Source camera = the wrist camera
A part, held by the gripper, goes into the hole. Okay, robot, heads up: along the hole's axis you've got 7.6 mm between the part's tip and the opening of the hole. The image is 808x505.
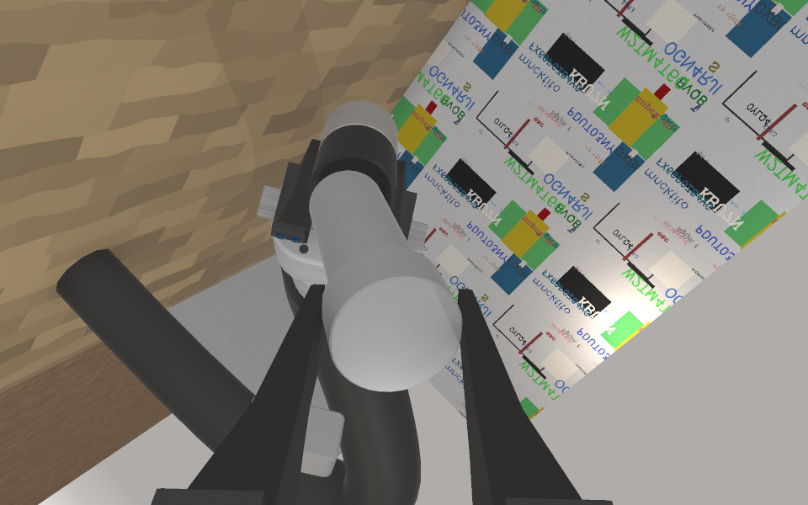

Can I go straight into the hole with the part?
Not yet. Tilt the part's back end 12° left and 7° away from the camera, pivoting on its leading end. Shift the part 2.0 mm right. Then slide it straight in.
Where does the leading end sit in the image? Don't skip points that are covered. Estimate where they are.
[345, 203]
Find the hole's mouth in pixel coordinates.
[352, 193]
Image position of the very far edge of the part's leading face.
[342, 231]
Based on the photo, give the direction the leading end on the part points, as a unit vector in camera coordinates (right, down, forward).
[-0.22, -0.45, 0.87]
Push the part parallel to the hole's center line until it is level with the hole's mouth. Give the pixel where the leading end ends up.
[347, 193]
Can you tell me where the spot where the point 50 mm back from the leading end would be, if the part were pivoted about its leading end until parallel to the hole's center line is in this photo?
[333, 284]
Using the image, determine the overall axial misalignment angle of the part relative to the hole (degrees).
14°
